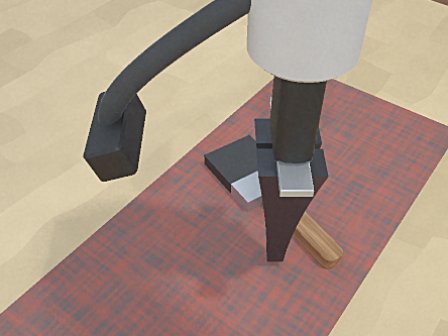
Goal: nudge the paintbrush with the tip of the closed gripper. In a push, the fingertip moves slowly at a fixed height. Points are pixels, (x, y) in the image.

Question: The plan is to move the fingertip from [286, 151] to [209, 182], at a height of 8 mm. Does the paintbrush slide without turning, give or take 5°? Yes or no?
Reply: No
